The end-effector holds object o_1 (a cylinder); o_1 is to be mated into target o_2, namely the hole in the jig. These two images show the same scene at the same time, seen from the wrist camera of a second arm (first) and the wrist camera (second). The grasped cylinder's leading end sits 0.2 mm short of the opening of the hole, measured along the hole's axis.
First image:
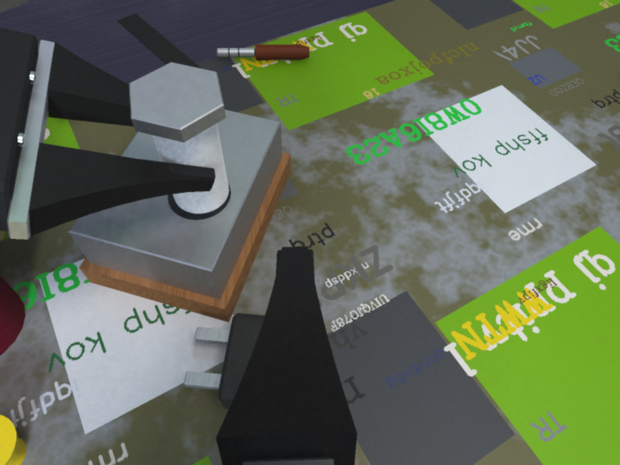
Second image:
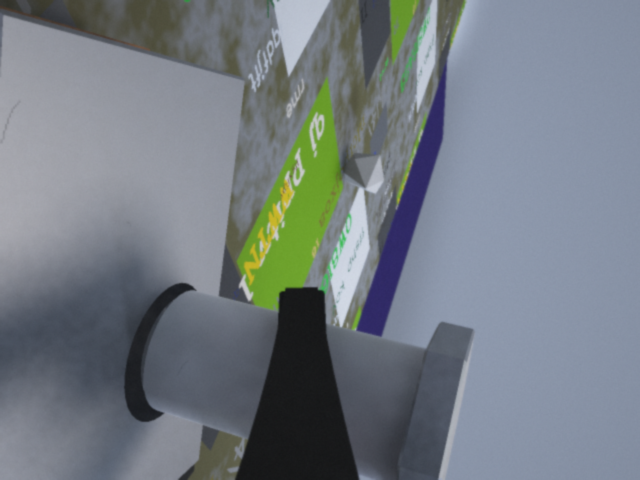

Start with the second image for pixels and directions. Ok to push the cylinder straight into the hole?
Yes. It's lined up and straight, so slide it straight in.

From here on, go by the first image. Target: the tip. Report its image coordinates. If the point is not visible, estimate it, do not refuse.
[202, 194]

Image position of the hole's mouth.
[199, 194]

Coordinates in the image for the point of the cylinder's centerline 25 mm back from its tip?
[193, 160]

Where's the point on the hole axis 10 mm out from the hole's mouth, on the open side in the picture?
[196, 181]

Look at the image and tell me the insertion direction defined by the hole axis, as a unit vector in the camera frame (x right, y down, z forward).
[-0.03, 0.55, 0.83]

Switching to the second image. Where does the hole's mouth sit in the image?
[168, 351]

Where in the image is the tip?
[171, 347]

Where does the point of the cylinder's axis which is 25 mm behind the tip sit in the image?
[274, 376]

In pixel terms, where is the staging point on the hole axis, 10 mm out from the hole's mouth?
[207, 362]

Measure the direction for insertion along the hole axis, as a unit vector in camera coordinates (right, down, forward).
[-0.94, -0.20, 0.29]

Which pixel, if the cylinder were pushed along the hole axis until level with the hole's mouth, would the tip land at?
[171, 347]

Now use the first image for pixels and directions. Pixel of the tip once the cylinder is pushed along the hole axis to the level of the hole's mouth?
[202, 194]
